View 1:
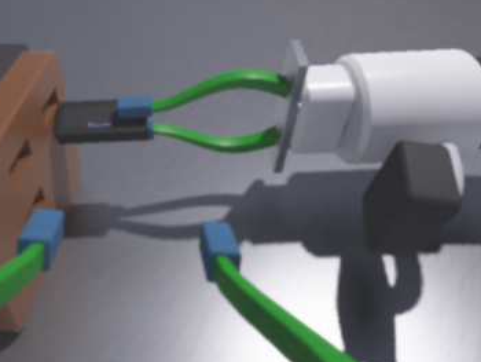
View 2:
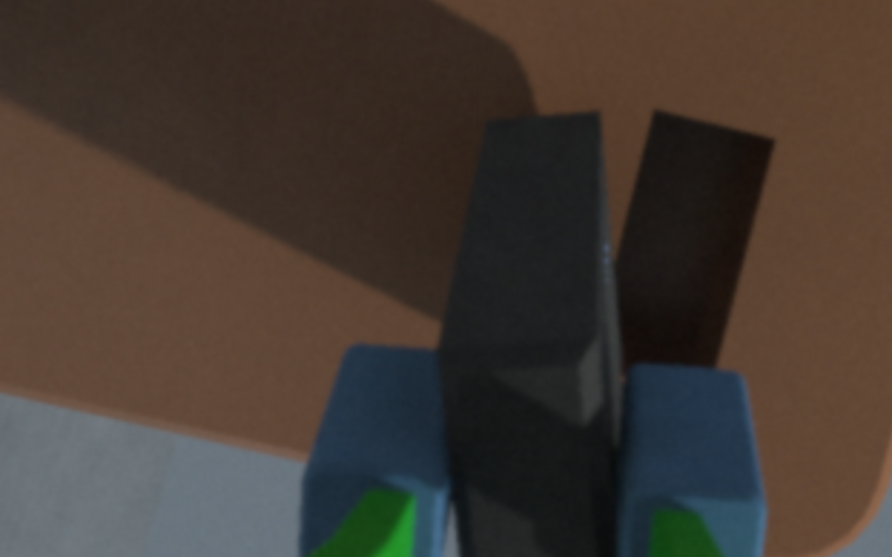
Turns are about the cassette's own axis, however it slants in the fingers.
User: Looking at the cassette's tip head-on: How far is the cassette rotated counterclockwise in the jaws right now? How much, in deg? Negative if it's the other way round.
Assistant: -9
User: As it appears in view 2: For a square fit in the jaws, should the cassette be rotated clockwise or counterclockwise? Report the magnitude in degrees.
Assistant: clockwise, 9 degrees
